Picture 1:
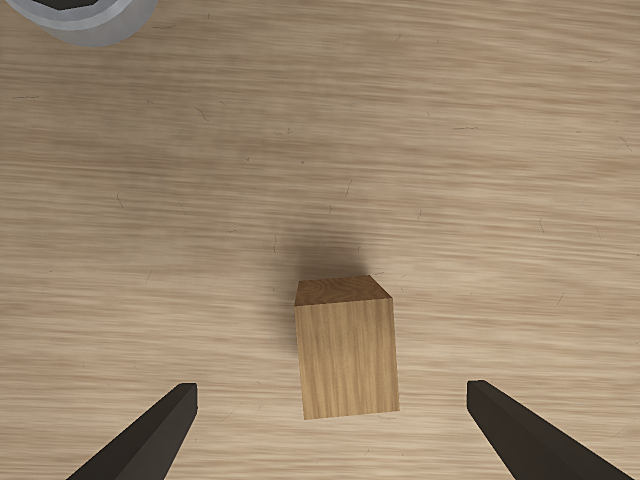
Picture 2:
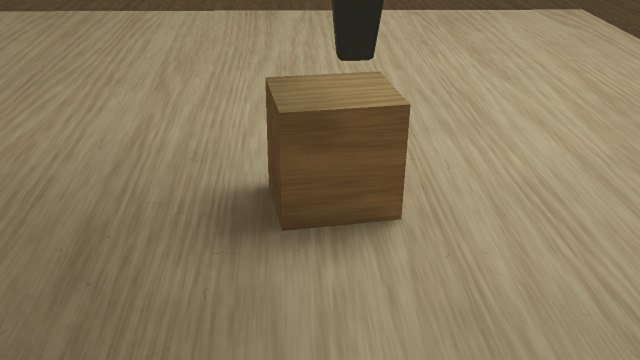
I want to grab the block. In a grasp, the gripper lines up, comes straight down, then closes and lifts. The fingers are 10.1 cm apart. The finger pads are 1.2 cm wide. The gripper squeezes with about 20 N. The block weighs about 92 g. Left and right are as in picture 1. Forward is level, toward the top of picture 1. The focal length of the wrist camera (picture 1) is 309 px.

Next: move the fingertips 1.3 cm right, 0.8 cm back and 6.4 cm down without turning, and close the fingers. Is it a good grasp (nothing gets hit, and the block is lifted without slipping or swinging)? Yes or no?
Yes

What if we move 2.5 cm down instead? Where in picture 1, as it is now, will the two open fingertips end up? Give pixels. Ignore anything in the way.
(218, 363) and (439, 362)

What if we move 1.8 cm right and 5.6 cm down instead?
(268, 337) and (448, 336)
